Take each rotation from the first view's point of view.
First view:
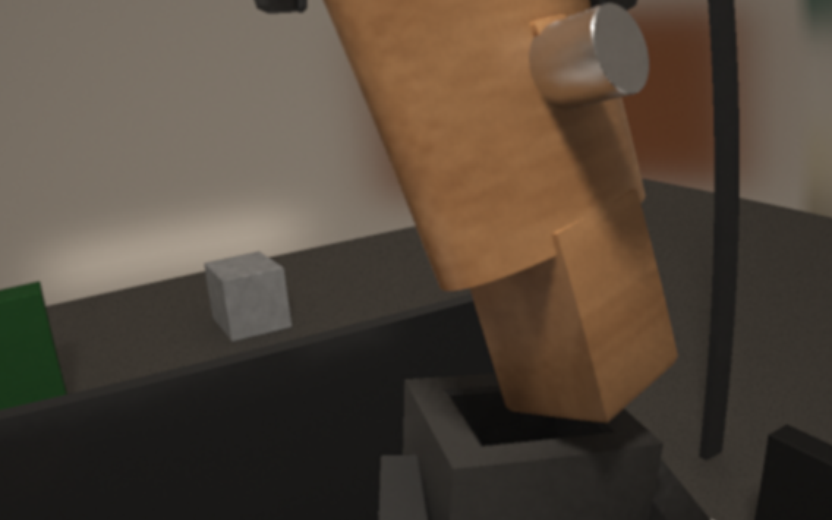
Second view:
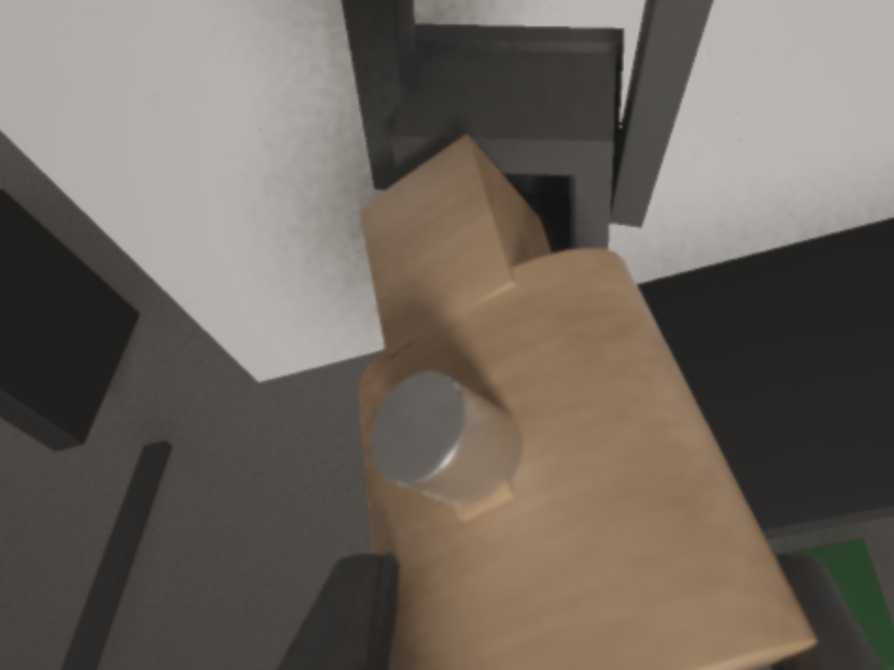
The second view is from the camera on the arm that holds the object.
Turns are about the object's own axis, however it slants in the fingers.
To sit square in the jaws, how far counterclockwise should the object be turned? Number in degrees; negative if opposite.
-28
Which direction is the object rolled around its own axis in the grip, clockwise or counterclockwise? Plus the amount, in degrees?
Counterclockwise, 28°
